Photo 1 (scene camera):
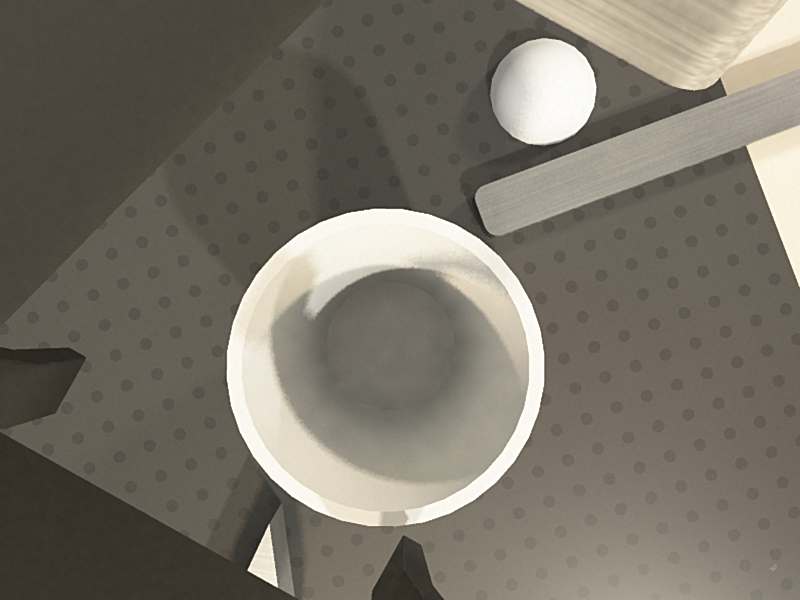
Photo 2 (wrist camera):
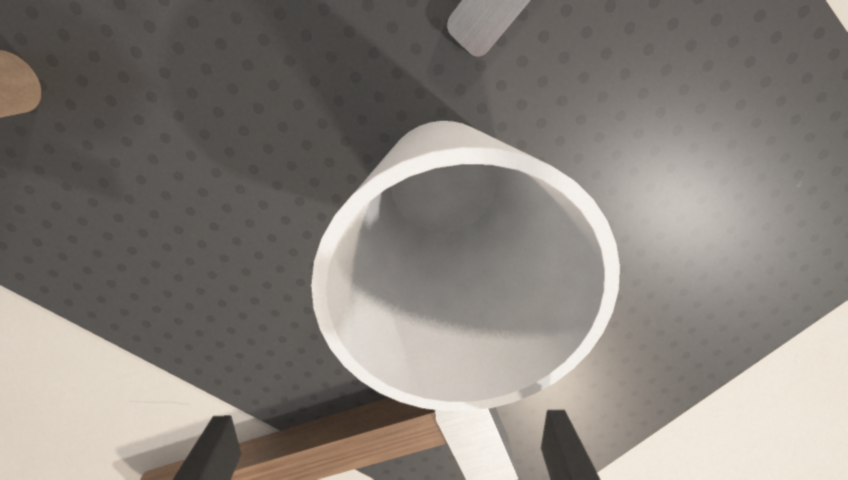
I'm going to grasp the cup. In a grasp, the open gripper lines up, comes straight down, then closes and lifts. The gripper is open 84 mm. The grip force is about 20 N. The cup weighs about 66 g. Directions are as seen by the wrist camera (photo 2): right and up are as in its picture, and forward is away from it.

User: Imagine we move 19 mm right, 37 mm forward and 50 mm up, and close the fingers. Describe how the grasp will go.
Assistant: It's held firmly, and lifts cleanly.
